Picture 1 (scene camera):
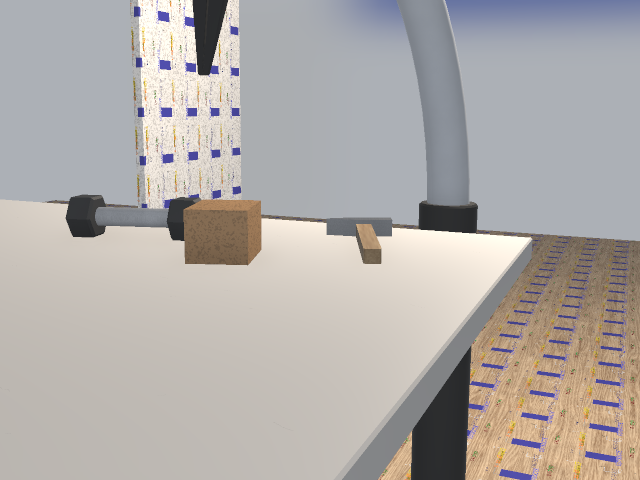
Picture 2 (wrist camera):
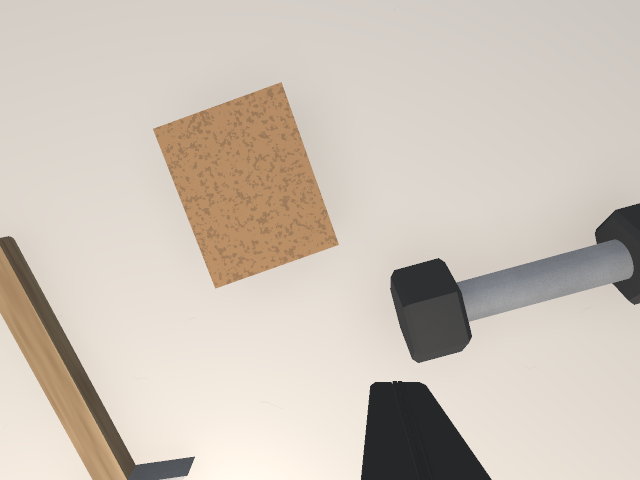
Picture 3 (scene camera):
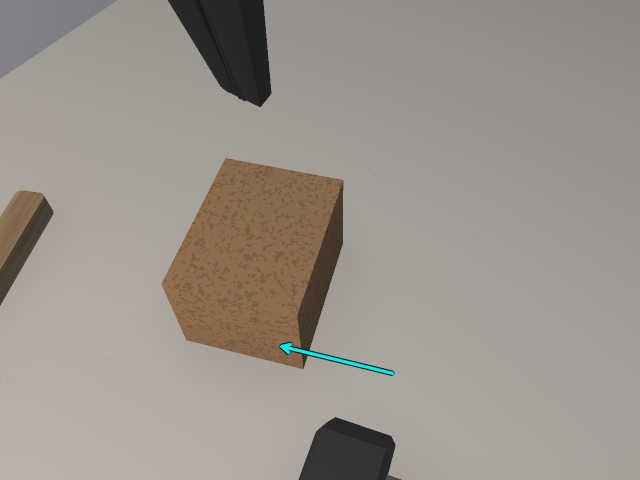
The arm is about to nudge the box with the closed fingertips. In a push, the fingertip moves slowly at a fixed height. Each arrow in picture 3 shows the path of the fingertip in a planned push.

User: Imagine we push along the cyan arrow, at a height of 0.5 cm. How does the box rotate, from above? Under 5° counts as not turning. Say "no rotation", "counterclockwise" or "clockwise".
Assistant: clockwise
